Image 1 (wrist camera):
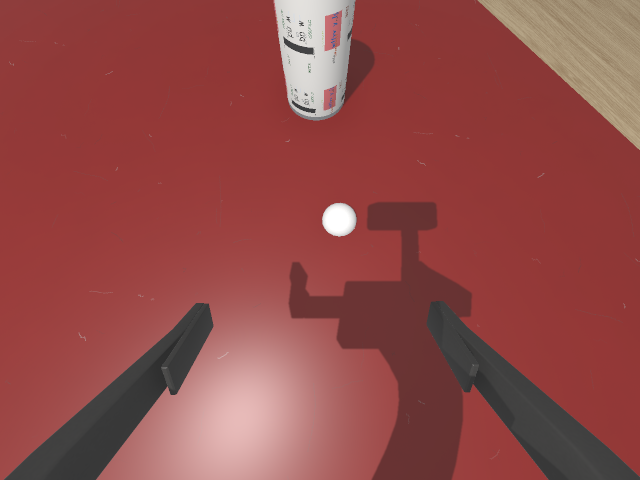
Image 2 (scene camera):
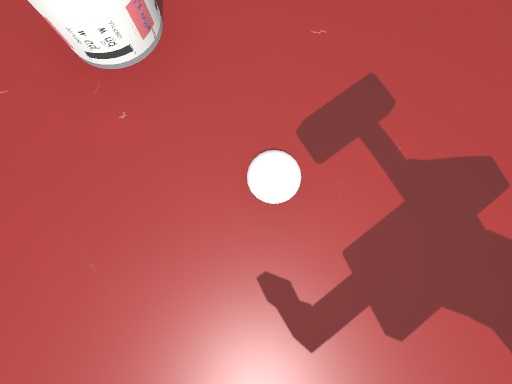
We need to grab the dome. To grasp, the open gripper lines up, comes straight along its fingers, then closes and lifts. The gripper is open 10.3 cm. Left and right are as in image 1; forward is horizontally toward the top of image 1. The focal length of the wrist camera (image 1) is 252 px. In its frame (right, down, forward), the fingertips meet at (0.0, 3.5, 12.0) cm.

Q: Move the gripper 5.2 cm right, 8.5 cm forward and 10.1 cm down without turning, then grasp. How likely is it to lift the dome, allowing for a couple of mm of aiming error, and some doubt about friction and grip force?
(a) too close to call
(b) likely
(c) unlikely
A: c

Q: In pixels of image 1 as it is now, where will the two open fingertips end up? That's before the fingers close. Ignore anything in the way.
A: (320, 222) and (428, 222)

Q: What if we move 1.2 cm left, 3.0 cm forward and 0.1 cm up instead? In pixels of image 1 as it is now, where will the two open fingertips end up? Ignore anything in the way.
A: (194, 253) and (398, 252)

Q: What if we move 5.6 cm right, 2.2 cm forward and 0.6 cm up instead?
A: (328, 266) and (544, 264)

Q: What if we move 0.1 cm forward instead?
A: (212, 312) and (427, 310)

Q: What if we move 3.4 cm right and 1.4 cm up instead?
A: (278, 315) and (522, 313)

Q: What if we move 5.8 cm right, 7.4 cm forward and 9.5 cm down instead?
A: (327, 231) and (439, 230)

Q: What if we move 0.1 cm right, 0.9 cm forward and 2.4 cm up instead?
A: (192, 289) and (452, 287)

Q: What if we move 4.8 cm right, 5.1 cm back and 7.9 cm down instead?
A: (315, 389) and (459, 388)
